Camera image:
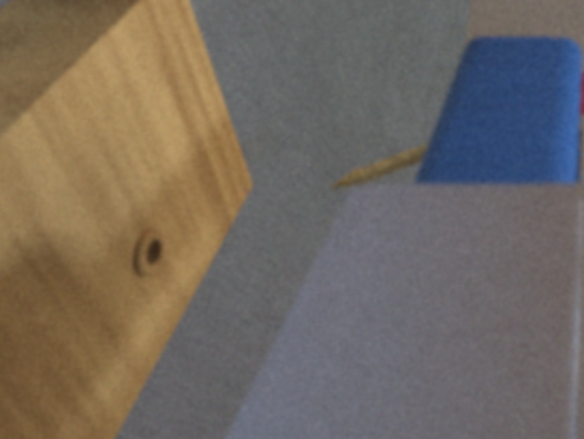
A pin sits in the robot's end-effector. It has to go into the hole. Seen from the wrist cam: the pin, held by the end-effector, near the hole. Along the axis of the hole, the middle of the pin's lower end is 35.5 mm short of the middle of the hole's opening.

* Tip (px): (331, 187)
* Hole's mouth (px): (154, 252)
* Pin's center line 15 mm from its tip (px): (408, 158)
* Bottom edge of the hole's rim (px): (151, 265)
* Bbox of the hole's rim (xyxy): [146, 239, 161, 265]
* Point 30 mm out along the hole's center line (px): (312, 249)
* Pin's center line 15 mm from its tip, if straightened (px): (411, 186)
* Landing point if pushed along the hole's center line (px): (135, 188)

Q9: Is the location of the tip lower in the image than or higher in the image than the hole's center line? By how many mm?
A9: Higher, 11.9 mm

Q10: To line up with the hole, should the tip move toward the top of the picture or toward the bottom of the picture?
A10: Down

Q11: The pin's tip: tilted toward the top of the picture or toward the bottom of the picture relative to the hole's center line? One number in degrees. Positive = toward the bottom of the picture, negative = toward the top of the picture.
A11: 21

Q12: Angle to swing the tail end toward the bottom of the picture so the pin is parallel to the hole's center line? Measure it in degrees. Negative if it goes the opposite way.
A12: 21

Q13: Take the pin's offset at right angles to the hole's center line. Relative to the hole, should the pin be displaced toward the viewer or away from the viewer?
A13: Away from the viewer

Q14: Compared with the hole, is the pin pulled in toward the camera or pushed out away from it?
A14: Pulled in
